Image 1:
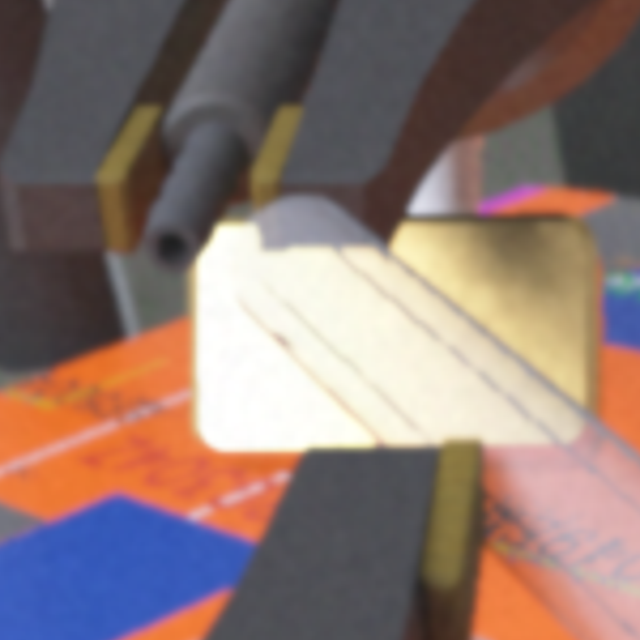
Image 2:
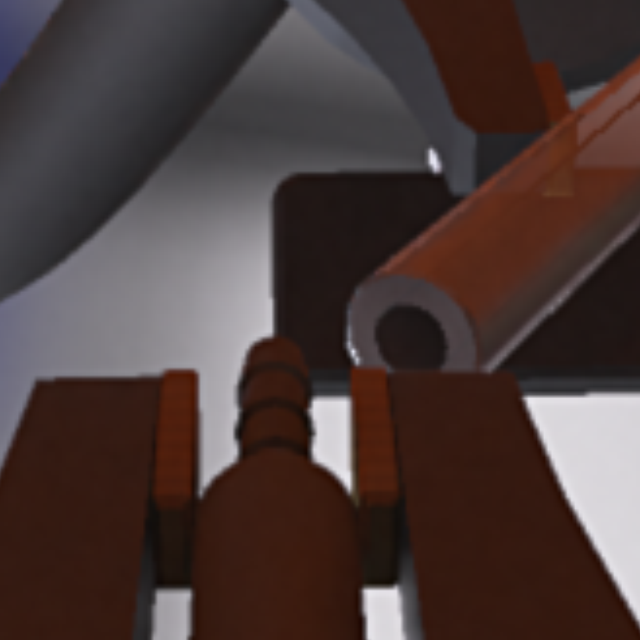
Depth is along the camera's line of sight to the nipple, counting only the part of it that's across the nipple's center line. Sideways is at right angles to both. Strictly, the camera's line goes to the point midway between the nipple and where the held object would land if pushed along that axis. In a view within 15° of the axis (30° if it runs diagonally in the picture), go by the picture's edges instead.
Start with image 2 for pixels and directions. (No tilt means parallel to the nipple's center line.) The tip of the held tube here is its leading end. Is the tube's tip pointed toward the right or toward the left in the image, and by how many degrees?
Toward the left, 30°

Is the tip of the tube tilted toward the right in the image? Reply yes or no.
no

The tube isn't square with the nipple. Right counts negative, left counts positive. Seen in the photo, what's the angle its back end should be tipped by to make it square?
30°

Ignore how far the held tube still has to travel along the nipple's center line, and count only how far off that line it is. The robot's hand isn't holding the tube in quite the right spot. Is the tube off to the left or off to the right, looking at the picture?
It's off to the right.

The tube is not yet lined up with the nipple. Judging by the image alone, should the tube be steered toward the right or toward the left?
Toward the left
